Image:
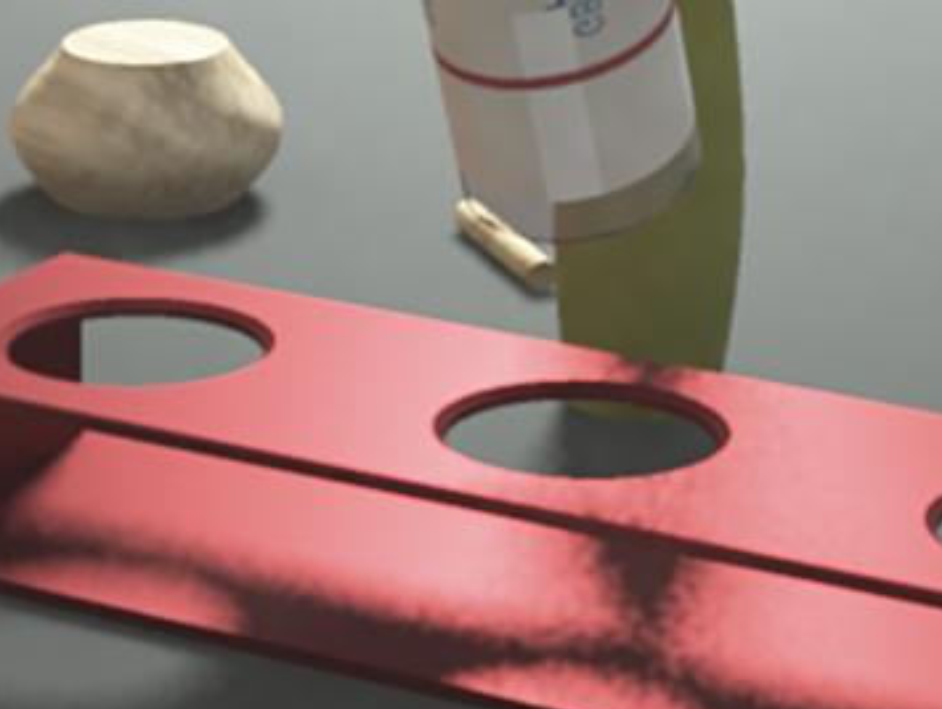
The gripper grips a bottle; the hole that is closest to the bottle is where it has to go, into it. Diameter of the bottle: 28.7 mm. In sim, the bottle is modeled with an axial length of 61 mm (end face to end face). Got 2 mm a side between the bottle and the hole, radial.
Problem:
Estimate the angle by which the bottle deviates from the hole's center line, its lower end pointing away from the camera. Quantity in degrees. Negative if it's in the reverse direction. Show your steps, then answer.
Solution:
If it were straight, the bottle would be seen about 74° from end-on
It's seen about 57° from end-on
Its top leans 74 - 57 = 17° toward the camera, so its lower end points away from the camera
Answer: +17

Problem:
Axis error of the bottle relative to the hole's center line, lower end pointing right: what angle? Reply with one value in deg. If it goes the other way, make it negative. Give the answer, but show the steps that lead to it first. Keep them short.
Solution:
Lower end at (584, 183)
20 mm back along its center line: (556, 42)
If it were straight, that would be at (589, 20)
The difference has a component of 31.8 px left
At about 8.54 px/mm, that's 31.8 / 8.54 = 3.7 mm
Its top leans asin(3.7 / 20) = 11° that way, so its lower end points right
Answer: +11

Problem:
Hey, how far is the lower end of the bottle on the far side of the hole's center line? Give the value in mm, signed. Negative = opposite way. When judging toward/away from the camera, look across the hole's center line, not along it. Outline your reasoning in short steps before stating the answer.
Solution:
Lower end at (584, 183), hole at (581, 428)
Gap along the axis ≈ 26.0 mm
Pushed straight in, it lands at (577, 389)
Its miss has a component of 38.7 px away from the camera
Scale that way ≈ 2.76 px/mm
Offset = 38.7 / 2.76 = 14.0 mm
Answer: +14.0

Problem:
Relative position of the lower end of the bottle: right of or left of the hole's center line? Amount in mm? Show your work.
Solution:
Lower end at (584, 183), hole at (581, 428)
Gap along the axis ≈ 26.0 mm
Pushed straight in, it lands at (577, 389)
Its miss has a component of 4.8 px left
Scale that way ≈ 8.31 px/mm
Offset = 4.8 / 8.31 = 0.6 mm
Answer: Left, 0.6 mm
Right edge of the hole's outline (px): (719, 431)
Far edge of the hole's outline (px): (582, 383)
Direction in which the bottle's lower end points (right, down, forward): [0.22, 0.76, 0.62]
